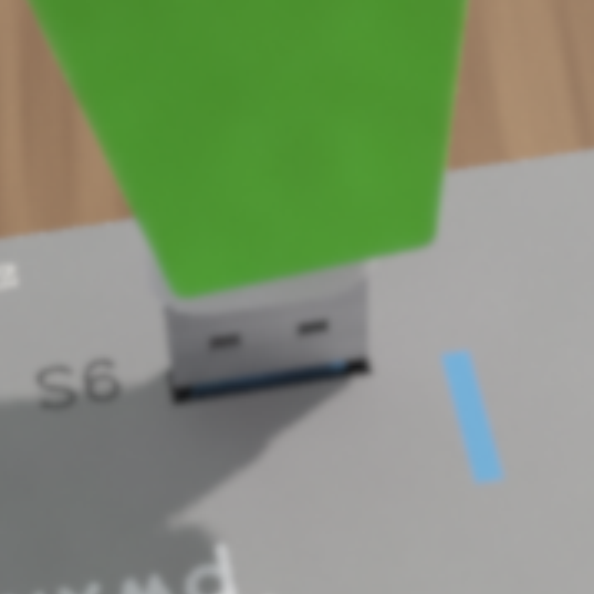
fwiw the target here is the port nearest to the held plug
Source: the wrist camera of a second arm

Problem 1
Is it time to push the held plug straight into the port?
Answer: Yes. It's lined up and straight, so slide it straight in.

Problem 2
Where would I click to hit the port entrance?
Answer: (267, 362)

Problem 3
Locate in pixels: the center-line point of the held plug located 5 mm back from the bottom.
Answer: (263, 302)

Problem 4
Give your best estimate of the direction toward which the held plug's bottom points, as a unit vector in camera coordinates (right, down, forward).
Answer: [0.02, 0.48, 0.88]

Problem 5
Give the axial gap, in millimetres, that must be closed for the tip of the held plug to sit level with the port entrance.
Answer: 1.6 mm

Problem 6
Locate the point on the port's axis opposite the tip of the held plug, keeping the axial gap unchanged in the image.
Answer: (266, 348)
